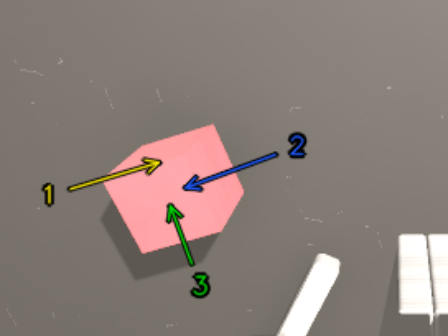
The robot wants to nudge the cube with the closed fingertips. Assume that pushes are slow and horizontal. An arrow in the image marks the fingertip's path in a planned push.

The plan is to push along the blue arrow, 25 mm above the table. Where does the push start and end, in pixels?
From (275, 154) to (185, 187)

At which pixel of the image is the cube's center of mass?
(179, 186)

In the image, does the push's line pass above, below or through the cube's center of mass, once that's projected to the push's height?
Through it

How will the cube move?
It slides along with almost no turn.
